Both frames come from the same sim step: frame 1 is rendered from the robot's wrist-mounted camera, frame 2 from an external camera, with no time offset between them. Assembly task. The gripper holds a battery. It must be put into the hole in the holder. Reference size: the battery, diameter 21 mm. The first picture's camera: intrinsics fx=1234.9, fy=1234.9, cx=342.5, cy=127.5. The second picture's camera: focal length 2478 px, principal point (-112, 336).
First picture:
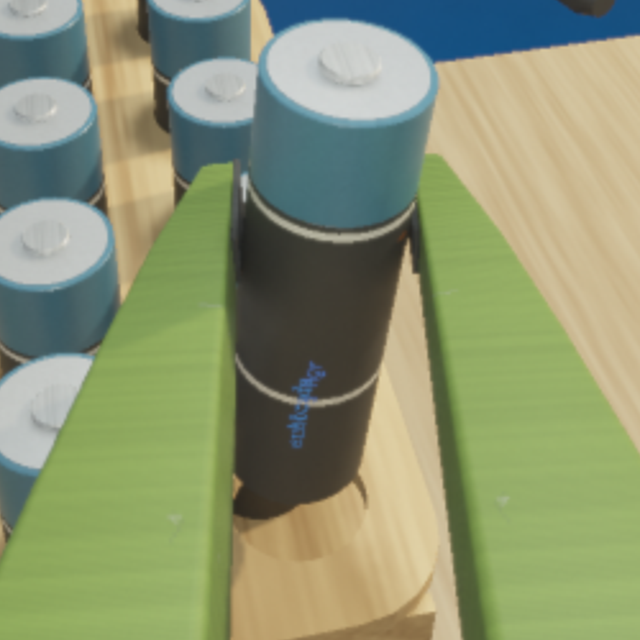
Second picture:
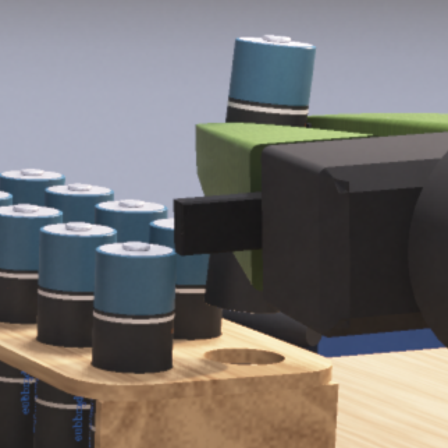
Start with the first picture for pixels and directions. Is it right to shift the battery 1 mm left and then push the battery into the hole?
No. That move goes the wrong way. Swing the battery's top 5° left, pivoting on its tip. Shift the battery 1 mm right. Then guide it straight in.
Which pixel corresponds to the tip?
(293, 445)
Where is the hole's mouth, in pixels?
(298, 499)
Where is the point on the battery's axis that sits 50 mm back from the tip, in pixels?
(330, 197)
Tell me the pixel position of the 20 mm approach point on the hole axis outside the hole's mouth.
(300, 418)
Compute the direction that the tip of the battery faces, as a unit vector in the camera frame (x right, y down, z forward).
[-0.12, 0.78, 0.62]
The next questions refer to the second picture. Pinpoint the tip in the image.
(243, 306)
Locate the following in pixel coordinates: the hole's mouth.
(244, 356)
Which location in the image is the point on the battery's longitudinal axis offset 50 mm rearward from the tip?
(266, 118)
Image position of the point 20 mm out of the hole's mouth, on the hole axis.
(247, 282)
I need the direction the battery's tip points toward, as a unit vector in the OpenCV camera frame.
[-0.09, 0.98, 0.18]
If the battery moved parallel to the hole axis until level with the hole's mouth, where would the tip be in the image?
(241, 356)
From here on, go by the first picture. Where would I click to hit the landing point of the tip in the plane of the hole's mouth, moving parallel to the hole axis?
(292, 499)
